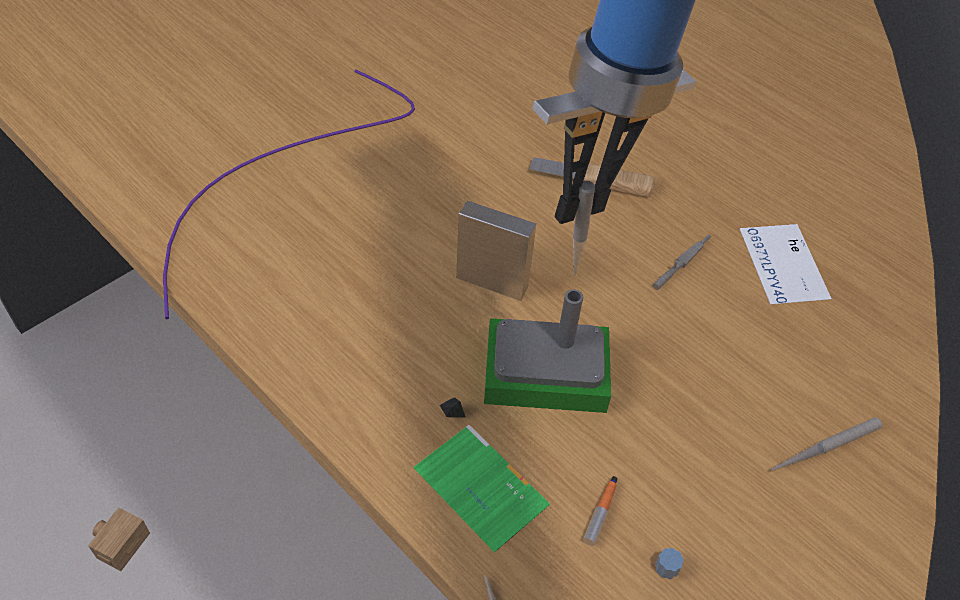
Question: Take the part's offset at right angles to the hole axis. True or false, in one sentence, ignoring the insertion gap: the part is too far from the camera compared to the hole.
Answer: False, it is not too far from the camera.
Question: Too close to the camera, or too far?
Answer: Too close.
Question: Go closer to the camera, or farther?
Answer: Farther.
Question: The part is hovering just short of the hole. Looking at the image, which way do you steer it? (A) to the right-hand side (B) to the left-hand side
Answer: A
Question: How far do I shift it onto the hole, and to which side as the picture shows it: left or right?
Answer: 2.4 mm to the right
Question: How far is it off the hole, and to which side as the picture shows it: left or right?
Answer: 2.4 mm to the left
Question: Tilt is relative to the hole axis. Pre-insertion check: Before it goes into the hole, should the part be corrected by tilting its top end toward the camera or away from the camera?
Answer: Its top end should be tilted 8° away from the camera.
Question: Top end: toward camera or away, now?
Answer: toward
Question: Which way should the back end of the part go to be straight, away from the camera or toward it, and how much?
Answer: Away from the camera, 8 degrees.
